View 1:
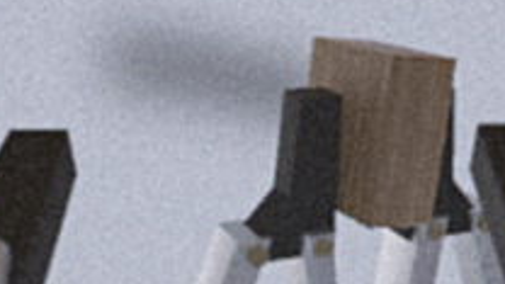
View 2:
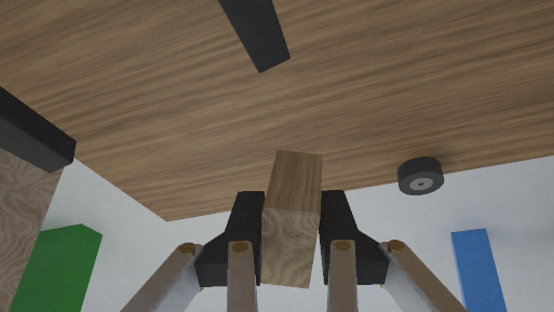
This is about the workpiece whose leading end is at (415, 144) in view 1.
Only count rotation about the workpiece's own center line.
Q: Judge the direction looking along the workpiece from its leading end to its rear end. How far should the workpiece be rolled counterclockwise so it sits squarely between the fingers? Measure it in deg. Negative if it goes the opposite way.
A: 5.3
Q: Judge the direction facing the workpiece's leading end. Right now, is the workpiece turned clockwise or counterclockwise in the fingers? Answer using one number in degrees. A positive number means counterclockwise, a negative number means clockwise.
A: -5.3
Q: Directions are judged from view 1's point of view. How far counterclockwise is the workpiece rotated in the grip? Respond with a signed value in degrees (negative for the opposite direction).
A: -5.3
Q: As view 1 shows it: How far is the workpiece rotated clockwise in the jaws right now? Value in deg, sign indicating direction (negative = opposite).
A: 5.3
